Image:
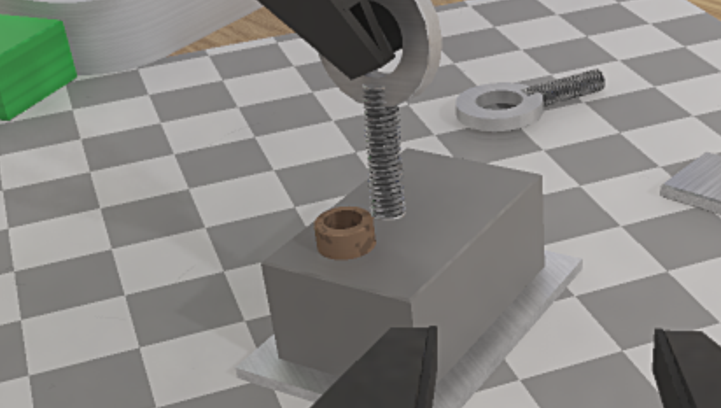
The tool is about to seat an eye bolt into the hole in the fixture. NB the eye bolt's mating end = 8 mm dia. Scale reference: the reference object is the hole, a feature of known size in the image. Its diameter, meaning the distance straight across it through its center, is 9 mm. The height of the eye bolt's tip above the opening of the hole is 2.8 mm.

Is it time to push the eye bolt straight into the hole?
Not yet. Tilt the eye bolt's back end 2.8 degrees left and 8.8 degrees toward the camera, pivoting on its tip. Move the eye bolt 10.3 mm left and 5.5 mm away from the camera. Then push it straight in.
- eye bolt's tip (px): (388,215)
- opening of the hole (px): (343,219)
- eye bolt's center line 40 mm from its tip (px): (376,36)
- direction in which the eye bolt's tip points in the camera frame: [0.03, 0.89, 0.45]
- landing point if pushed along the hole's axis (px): (389,226)
